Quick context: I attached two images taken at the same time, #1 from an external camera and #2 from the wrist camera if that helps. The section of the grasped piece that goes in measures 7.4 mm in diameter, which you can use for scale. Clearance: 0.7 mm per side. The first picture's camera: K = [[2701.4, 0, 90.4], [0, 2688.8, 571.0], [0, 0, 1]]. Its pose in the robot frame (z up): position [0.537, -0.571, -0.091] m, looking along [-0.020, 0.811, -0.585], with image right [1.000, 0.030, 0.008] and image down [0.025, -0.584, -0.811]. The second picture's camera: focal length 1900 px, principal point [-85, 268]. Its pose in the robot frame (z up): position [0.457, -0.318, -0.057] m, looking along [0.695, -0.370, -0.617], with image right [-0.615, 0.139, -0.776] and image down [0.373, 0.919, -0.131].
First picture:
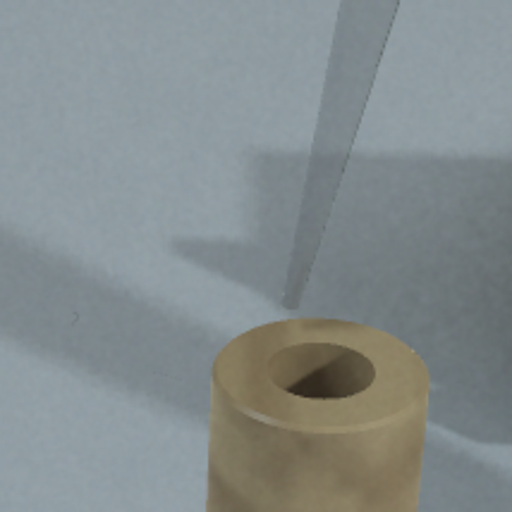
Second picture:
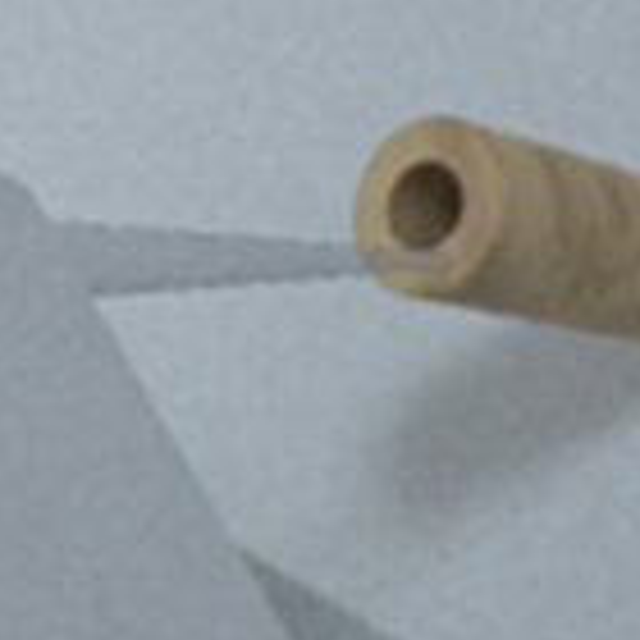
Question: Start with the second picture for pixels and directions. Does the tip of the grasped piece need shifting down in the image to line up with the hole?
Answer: no

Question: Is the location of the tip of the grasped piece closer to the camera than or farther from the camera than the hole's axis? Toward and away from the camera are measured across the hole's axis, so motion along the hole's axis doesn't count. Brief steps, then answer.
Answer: The second picture: leading end at [450, 261], hole at [424, 206]
The first picture: leading end at [289, 305], hole at [320, 370]
Let g be the gap along the axis, d the offset away from the second picture's camera, and s the offset downward in the second picture
s ≈ 4.4 mm
In the second picture it looks -3.5 mm out along the axis: 0.61 g + 0.79 d - 0.02 s = -3.5
In the first picture it looks 5.2 mm out along the axis: 0.85 g - 0.26 d + 0.45 s = 5.2
Solving: g = 2.0 mm, d = -5.9 mm
Answer: closer

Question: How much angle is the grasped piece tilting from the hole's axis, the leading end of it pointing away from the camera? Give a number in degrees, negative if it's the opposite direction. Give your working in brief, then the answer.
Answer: If it were straight, the grasped piece would be seen about 37° from end-on
It's seen about 44° from end-on
Its rear end leans 44 - 37 = 7° farther from the camera, so its leading end points closer to the camera
Answer: -7

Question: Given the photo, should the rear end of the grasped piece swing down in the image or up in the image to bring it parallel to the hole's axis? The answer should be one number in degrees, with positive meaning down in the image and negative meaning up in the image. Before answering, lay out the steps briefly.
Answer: Leading end at [450, 261]
30 mm back along its center line: [193, 260]
If it were straight, that would be at [231, 212]
The difference has a component of 56.3 px down in the image
At about 12.01 px/mm, that's 56.3 / 12.01 = 4.7 mm
Its rear end leans asin(4.7 / 30) = 9° that way, so its leading end points up in the image
Answer: -9
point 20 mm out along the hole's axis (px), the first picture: [336, 149]
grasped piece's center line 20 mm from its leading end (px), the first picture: [348, 83]
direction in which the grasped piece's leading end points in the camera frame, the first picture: [-0.19, 0.83, 0.52]
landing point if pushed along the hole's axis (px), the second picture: [463, 263]
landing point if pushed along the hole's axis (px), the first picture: [288, 326]
